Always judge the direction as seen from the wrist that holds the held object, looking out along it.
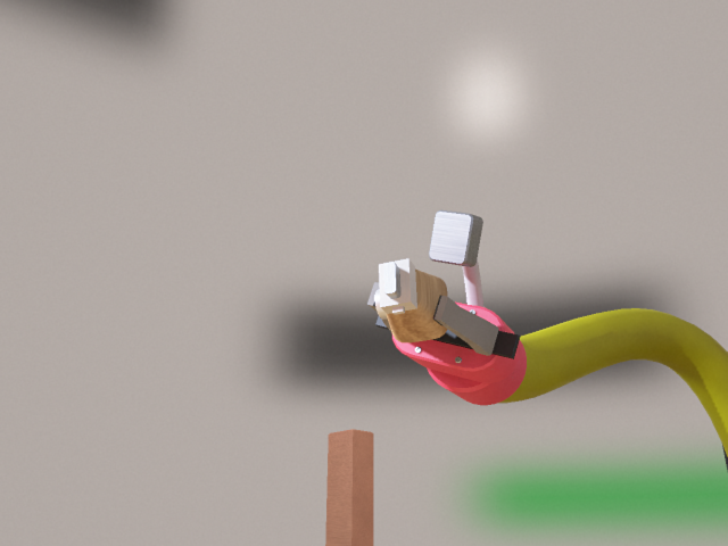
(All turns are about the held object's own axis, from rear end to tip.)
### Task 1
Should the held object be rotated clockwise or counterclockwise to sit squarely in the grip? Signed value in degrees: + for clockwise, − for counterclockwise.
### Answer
-23
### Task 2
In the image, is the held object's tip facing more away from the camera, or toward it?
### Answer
toward
